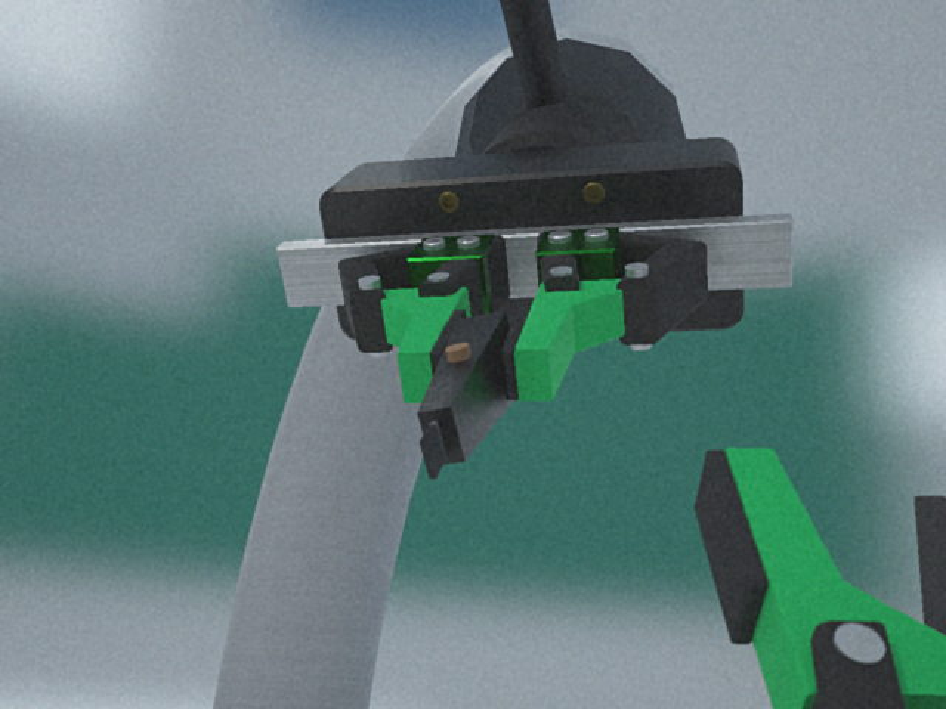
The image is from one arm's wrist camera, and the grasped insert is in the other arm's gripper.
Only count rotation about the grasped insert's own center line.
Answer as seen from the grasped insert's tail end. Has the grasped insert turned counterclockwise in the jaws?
No
